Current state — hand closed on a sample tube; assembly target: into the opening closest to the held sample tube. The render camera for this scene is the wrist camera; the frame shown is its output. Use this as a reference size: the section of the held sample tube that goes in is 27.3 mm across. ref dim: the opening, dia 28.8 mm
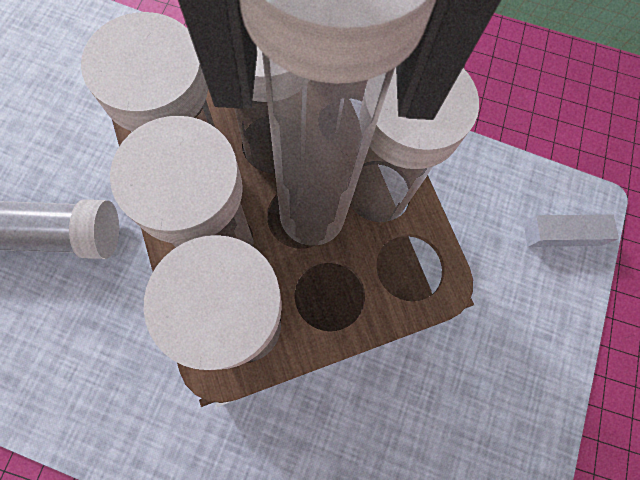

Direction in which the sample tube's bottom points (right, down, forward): [-0.05, 0.27, 0.96]
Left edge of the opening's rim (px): (267, 213)
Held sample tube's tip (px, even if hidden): (312, 215)
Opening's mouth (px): (300, 216)
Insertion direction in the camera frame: [-0.05, 0.27, 0.96]
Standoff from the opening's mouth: 1.8 mm

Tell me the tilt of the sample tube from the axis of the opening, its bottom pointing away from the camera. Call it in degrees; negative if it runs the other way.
0.0
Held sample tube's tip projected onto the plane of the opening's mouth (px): (312, 216)
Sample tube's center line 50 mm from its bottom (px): (317, 163)
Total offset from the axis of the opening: 4.9 mm
